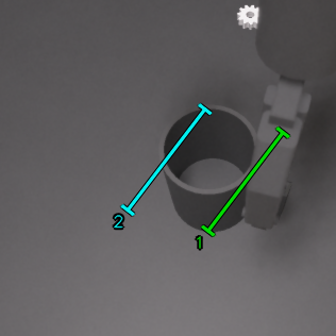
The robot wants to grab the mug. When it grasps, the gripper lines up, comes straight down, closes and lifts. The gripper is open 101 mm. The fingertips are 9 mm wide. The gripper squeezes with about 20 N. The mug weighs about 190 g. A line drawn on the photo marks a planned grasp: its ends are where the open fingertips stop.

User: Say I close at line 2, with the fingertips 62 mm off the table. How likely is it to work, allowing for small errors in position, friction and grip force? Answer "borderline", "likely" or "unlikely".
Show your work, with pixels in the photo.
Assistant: Open fingertips: (127, 210) and (204, 109)
Way in: clear.
The fingers overlap it by 25 mm from their tips.
They meet a corner or a slope.
That's too steep for friction to hold.
Answer: unlikely
